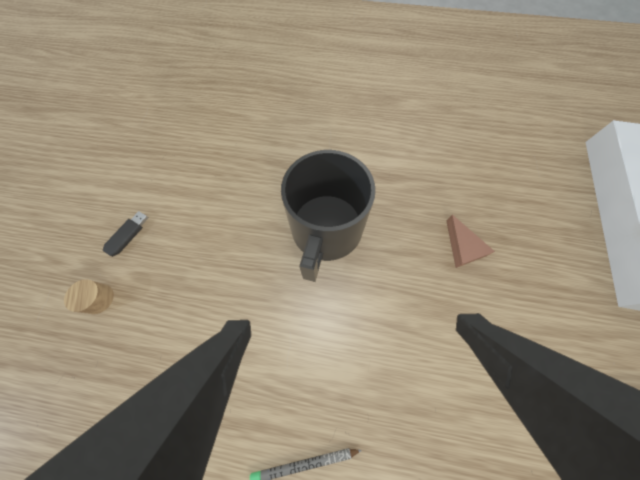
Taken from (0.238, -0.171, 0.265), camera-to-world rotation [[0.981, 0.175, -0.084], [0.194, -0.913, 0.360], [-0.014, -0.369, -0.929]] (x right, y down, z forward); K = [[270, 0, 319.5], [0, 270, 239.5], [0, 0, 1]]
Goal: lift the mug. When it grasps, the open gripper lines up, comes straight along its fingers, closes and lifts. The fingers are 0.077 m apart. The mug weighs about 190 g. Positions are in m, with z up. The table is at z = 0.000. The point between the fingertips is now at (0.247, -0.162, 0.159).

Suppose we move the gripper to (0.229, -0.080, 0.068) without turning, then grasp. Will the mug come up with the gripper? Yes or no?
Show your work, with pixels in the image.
Open fingertips: (286, 226) and (382, 223)
Their height above the table: 0.068 m
Way in: clear.
The fingers overlap it by 0.011 m from their tips.
They meet a corner or a slope.
That's too steep for friction to hold.
Answer: No

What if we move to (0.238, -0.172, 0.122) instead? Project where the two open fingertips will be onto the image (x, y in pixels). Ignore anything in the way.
(246, 350) and (402, 346)

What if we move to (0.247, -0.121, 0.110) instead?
(291, 262) and (419, 259)

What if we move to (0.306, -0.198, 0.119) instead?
(375, 443) and (546, 439)

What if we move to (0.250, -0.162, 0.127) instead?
(272, 333) and (431, 329)

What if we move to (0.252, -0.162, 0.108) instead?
(281, 335) and (421, 332)

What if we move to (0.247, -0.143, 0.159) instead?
(264, 280) and (456, 275)

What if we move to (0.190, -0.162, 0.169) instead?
(93, 294) and (306, 288)

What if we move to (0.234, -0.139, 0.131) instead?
(253, 281) and (404, 276)
